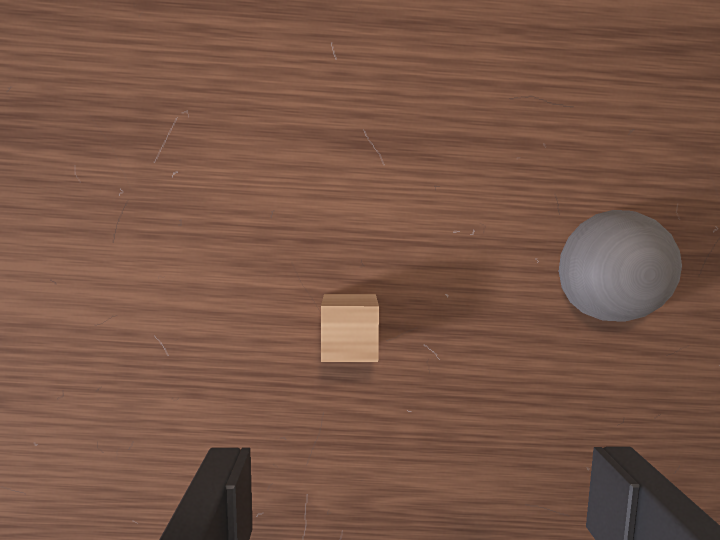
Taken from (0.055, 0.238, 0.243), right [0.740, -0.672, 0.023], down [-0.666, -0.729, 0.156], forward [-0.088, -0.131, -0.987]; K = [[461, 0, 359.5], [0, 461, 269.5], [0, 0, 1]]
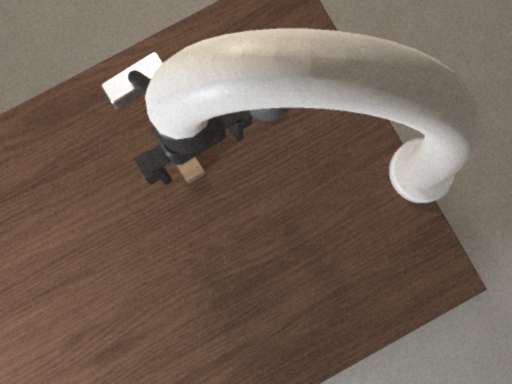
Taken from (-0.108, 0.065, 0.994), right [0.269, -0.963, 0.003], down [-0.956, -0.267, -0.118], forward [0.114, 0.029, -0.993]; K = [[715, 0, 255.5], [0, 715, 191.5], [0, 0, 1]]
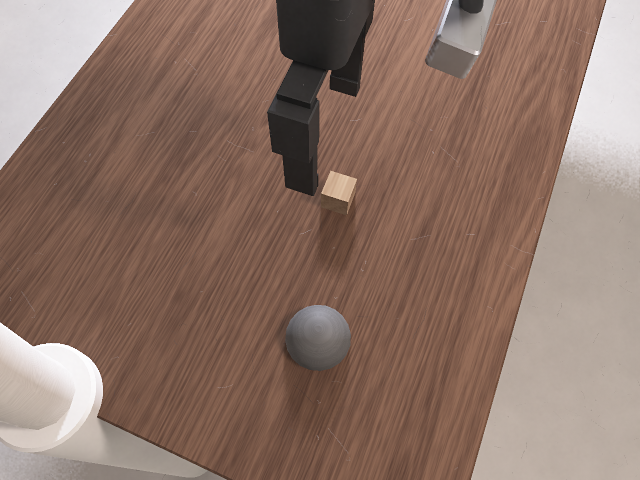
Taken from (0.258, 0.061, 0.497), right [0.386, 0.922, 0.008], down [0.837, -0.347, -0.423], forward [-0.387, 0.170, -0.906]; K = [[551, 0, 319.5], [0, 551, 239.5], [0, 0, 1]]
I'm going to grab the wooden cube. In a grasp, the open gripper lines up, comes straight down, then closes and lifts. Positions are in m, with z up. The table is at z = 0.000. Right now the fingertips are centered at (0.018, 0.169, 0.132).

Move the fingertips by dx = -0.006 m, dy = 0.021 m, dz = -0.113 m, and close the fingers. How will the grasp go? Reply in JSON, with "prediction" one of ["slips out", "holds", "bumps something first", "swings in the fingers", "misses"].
{"prediction": "holds"}

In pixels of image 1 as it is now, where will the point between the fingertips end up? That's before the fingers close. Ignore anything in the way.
(350, 327)
